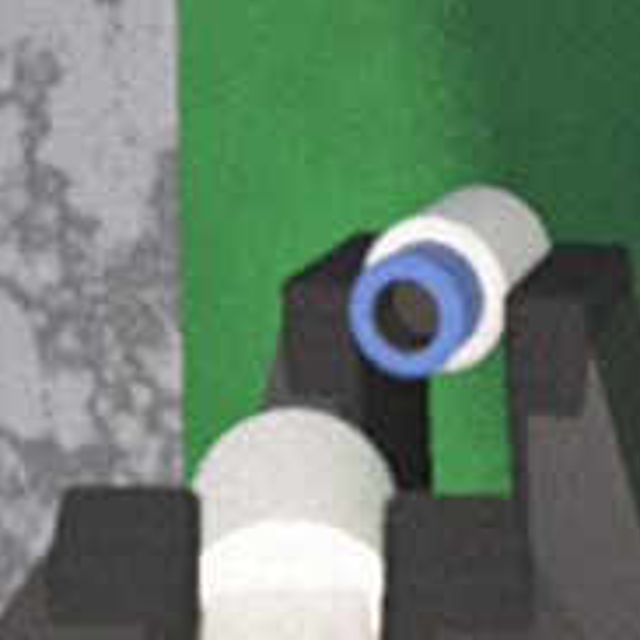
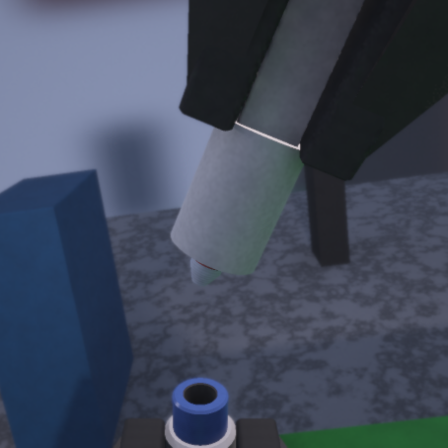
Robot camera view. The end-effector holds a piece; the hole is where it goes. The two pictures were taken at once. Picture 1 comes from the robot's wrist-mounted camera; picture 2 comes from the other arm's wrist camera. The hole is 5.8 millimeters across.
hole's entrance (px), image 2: (200, 393)
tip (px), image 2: (199, 281)
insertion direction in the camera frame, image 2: [0.00, 0.97, 0.25]
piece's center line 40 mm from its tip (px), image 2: (310, 27)
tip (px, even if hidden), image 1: (293, 484)
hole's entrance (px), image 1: (405, 315)

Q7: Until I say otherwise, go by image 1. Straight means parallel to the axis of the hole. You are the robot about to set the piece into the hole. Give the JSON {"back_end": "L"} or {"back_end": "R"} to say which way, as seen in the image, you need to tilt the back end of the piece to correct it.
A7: {"back_end": "L"}
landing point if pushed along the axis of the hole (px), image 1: (405, 386)
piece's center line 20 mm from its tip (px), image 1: (289, 611)
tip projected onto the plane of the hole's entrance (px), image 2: (199, 415)
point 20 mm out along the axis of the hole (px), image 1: (315, 384)

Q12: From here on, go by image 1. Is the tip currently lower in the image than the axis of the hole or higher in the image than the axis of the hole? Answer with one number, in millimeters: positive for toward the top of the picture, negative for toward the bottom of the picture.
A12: -6

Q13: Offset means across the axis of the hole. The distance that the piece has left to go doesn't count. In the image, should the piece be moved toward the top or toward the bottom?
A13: Top
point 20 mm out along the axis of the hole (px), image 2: (200, 290)
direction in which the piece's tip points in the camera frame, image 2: [-0.37, 0.89, 0.25]

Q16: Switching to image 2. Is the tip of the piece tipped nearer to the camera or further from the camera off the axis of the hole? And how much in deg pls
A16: further, 1°
